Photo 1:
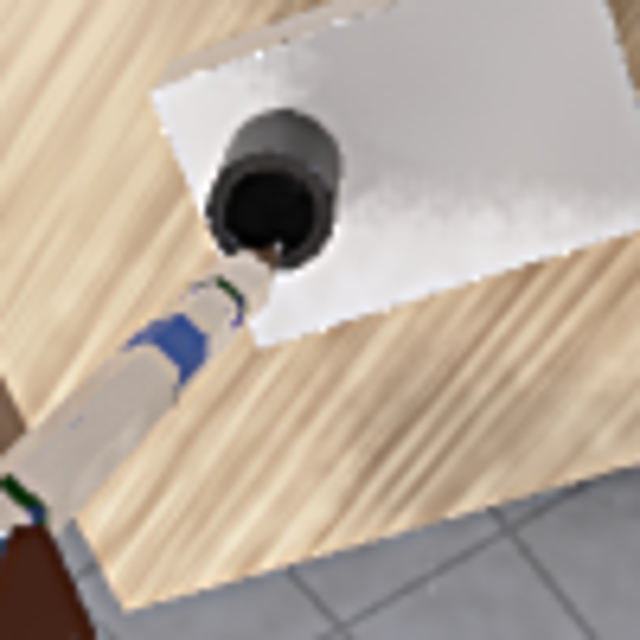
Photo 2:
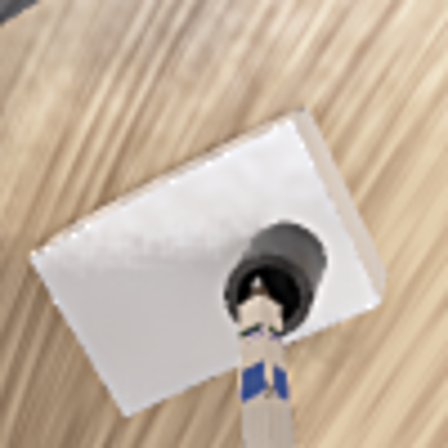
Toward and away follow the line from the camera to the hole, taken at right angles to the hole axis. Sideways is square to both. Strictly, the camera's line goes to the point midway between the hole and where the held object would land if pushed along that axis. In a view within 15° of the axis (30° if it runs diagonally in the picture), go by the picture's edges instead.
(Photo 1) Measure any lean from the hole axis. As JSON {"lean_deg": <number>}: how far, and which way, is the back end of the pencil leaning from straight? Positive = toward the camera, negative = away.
{"lean_deg": 2}

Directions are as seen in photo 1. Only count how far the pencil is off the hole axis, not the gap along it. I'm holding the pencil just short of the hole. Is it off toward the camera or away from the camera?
It's off away from the camera.

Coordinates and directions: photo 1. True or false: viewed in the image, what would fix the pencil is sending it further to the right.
False

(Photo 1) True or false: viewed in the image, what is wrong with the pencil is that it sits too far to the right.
True

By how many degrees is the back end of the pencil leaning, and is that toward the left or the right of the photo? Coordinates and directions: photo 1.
12°, toward the left.

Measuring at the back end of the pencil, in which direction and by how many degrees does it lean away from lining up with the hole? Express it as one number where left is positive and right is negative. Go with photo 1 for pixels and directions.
+12°

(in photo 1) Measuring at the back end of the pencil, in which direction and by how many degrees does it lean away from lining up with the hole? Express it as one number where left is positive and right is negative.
+12°
